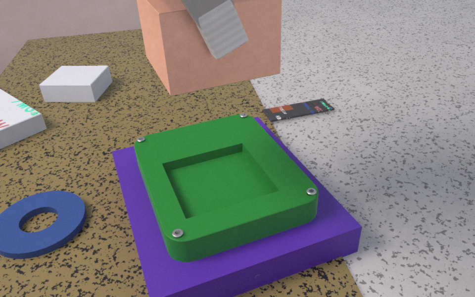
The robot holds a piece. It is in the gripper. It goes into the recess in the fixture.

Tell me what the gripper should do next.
It's lined up and straight, so push it straight in.

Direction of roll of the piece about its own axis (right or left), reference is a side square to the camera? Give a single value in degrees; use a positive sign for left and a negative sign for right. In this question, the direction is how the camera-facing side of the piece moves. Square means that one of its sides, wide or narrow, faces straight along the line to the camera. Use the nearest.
-17

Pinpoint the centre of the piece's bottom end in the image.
(209, 64)

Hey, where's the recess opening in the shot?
(217, 176)

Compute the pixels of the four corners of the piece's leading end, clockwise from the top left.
(146, 56), (238, 40), (280, 73), (170, 96)

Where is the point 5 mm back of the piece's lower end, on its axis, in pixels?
(208, 54)

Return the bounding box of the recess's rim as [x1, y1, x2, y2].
[161, 143, 279, 218]

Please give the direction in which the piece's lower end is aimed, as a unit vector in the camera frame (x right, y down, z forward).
[0.04, 0.83, 0.55]

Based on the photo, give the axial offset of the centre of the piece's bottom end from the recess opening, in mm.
64

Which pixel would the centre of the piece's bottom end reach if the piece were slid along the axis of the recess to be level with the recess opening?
(218, 176)
